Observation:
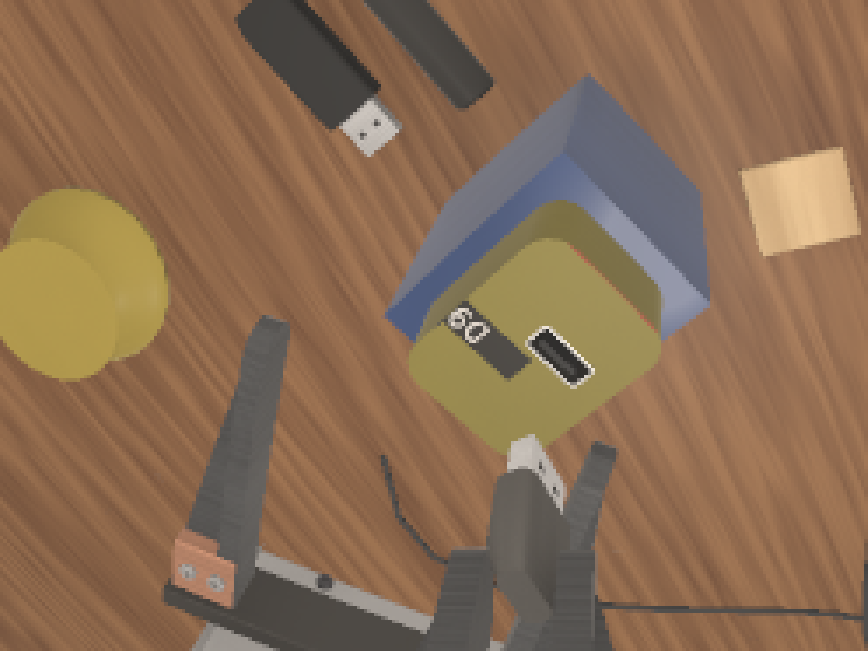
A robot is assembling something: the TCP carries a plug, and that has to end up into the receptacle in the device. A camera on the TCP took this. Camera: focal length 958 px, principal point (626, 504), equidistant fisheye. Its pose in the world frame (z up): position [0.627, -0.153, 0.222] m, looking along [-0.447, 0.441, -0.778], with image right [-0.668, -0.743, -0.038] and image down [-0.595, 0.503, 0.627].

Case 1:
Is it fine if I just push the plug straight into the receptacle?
No. Swing the plug's back end 2.4° left and 3.0° farther from the camera, pivoting on its tip. Twist it 17.7° counterclockwise, as seen from its back end. Move the plug 5 mm closer to the camera. Then push it straight in.
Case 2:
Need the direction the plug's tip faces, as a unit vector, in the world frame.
[0.00, 0.07, -1.00]
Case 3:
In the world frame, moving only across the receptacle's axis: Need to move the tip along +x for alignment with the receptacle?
yes
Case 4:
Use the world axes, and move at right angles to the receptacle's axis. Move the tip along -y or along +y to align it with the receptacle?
-y
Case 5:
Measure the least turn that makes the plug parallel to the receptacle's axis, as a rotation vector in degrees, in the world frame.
[-4, 0, 0]
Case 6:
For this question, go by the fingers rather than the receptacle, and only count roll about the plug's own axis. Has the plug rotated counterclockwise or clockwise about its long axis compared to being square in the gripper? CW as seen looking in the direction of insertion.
counterclockwise
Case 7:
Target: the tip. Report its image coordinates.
(538, 464)
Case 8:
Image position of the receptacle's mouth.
(560, 356)
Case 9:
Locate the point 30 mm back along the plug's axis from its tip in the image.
(526, 579)
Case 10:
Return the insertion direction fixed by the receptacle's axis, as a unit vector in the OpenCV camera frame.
[0.04, -0.63, 0.78]
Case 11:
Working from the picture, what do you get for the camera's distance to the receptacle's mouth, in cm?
18.5 cm
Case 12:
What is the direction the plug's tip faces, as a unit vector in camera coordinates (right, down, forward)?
[-0.01, -0.59, 0.80]
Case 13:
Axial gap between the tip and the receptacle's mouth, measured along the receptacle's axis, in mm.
29 mm
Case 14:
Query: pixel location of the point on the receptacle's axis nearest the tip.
(544, 442)
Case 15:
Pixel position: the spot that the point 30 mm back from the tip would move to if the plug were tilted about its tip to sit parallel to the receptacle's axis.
(516, 585)
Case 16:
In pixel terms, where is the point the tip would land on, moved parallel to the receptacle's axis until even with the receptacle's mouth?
(554, 377)
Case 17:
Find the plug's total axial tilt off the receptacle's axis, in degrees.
3.8°
